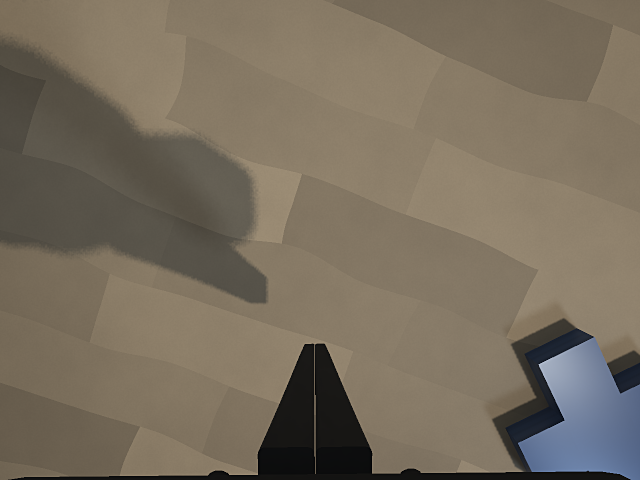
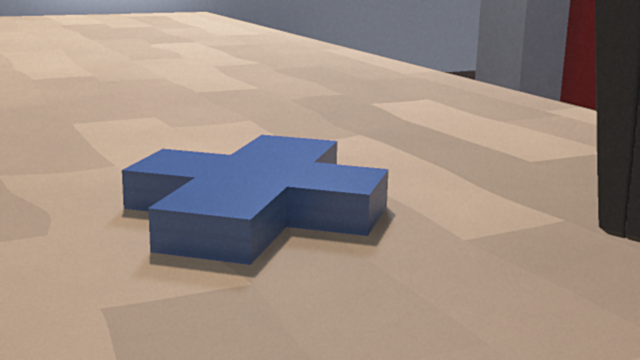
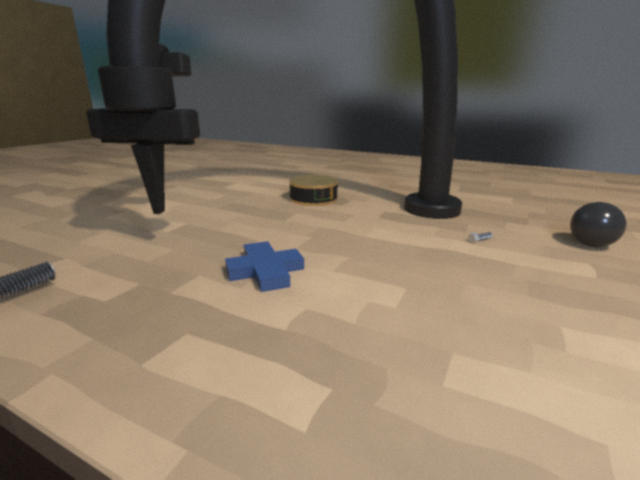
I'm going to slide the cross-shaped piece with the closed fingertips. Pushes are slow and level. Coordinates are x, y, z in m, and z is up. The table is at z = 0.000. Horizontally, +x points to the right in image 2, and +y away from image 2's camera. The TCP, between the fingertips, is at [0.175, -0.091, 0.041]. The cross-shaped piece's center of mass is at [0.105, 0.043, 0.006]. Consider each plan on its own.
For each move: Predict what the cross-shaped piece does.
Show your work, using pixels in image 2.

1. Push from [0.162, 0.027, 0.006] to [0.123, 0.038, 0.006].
Center of mass: [256, 188]
Path: [438, 210] to [311, 197]
The line of the push goes through the center of mass.
That leaves almost no lever to turn it.
Answer: It slides along with almost no turn.

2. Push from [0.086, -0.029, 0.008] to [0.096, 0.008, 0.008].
Center of mass: [256, 188]
Path: [155, 266] to [215, 218]
The line of the push goes through the center of mass.
That leaves almost no lever to turn it.
Answer: It slides along with almost no turn.

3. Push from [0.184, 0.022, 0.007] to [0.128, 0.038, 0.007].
Center of mass: [256, 188]
Path: [516, 212] to [328, 193]
Looking along the push, its line passes 0.001 m right of the center of mass.
That leaves almost no lever to turn it.
Answer: It slides along with almost no turn.

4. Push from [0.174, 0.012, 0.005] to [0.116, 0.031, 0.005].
Center of mass: [256, 188]
Path: [487, 229] to [291, 204]
Looking along the push, its line passes 0.007 m left of the center of mass.
Pushing on the left turns it clockwise.
Answer: It slides, and turns clockwise by about 15° (seen from above).

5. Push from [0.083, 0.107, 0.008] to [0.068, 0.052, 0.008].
Center of mass: [256, 188]
Path: [214, 138] to [147, 176]
Looking along the push, its line passes 0.038 m right of the center of mass.
Pushing on the right turns it counterclockwise.
Answer: It slides, and turns counterclockwise by about 20° (seen from above).

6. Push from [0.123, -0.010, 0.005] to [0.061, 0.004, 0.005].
Center of mass: [256, 188]
Path: [312, 254] to [90, 232]
Looking along the push, its line passes 0.047 m left of the center of mass.
Pushing on the left turns it clockwise.
Answer: It slides, and turns clockwise by about 40° (seen from above).

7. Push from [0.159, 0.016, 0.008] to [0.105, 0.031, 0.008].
Center of mass: [256, 188]
Path: [433, 215] to [252, 196]
Looking along the push, its line passes 0.011 m left of the center of mass.
Pushing on the left turns it clockwise.
Answer: It slides, and turns clockwise by about 25° (seen from above).

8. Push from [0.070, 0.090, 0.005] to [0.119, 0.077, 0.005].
Center of mass: [256, 188]
Path: [174, 154] to [301, 165]
Looking along the push, its line passes 0.036 m left of the center of mass.
Pushing on the left turns it clockwise.
Answer: It slides, and turns clockwise by about 25° (seen from above).
